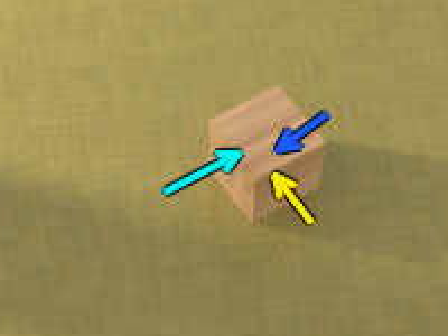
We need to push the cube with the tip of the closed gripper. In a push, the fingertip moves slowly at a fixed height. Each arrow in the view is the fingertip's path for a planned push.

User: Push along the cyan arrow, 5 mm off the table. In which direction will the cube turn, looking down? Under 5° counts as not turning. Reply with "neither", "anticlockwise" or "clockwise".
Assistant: clockwise
